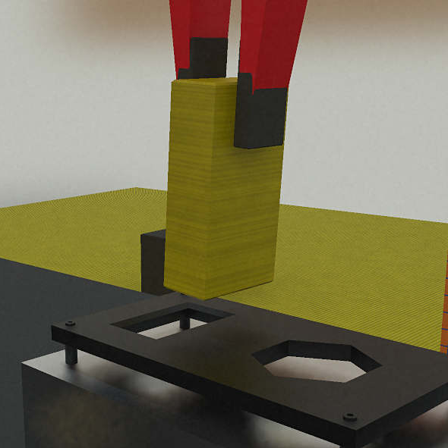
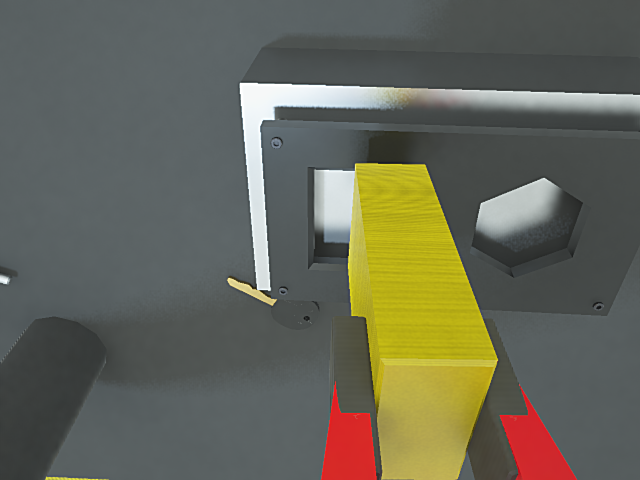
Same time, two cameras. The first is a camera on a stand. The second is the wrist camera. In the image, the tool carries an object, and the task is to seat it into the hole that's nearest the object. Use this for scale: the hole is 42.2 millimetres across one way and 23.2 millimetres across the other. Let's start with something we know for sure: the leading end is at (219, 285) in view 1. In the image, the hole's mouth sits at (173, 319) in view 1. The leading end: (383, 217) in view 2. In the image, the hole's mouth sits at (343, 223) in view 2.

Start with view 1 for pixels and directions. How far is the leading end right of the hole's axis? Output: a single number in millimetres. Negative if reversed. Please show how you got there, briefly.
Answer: Leading end at (219, 285), hole at (173, 319)
Gap along the axis ≈ 14.4 mm
Pushed straight in, it lands at (218, 319)
Its miss has a component of 45.6 px right
Scale that way ≈ 2.47 px/mm
Offset = 45.6 / 2.47 = 18.5 mm
=> 18.5
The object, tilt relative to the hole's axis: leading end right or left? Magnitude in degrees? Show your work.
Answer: Leading end at (219, 285)
50 mm back along its center line: (226, 161)
If it were straight, that would be at (220, 160)
The difference has a component of 5.8 px right
At about 2.62 px/mm, that's 5.8 / 2.62 = 2.2 mm
Its tail end leans asin(2.2 / 50) = 3° that way, so its leading end points left
=> Left, 3°
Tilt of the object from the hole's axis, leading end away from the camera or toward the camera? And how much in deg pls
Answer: Away, 3°
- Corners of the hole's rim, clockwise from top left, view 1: (115, 324), (188, 303), (229, 314), (156, 336)
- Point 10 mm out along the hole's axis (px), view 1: (173, 295)
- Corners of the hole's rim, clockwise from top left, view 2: (313, 172), (378, 174), (370, 268), (313, 266)
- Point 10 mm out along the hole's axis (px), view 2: (342, 238)
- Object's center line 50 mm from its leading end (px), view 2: (403, 323)
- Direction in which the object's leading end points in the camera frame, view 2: [0.00, -0.58, 0.81]
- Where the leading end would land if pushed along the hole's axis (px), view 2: (382, 195)
